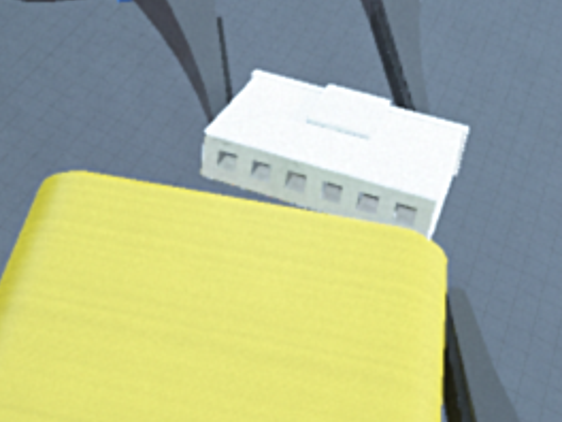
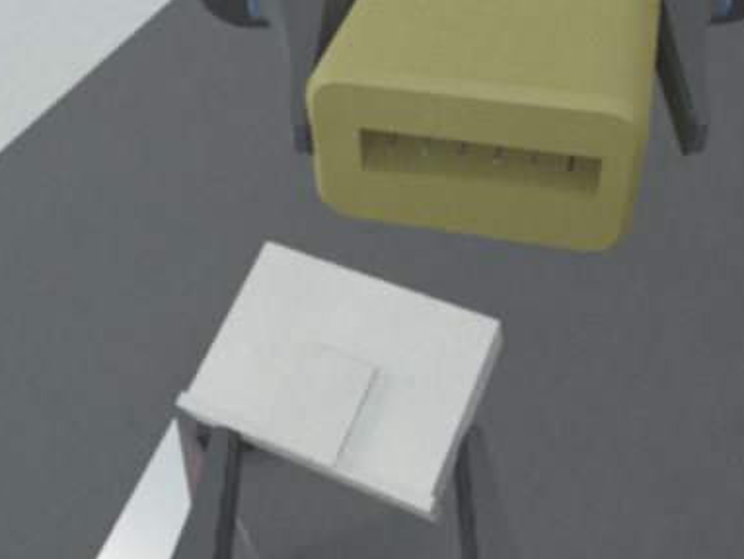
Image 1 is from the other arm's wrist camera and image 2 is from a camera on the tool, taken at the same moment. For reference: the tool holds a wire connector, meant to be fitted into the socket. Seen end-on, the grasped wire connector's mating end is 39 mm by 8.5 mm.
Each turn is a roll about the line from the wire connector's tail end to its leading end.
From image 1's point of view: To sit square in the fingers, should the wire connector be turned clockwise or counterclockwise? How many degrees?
13° counterclockwise
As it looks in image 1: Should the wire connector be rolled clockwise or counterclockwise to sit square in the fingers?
Counterclockwise
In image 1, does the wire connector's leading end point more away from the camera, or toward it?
Toward
